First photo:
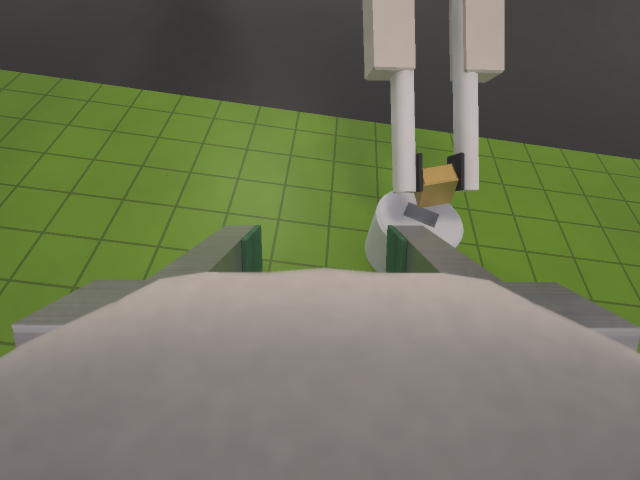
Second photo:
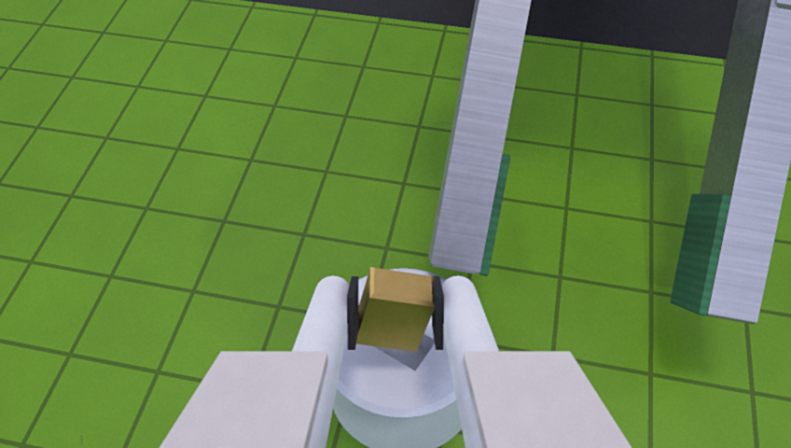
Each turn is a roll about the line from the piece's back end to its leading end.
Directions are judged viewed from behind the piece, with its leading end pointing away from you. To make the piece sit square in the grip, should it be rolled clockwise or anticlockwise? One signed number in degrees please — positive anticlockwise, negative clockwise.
0
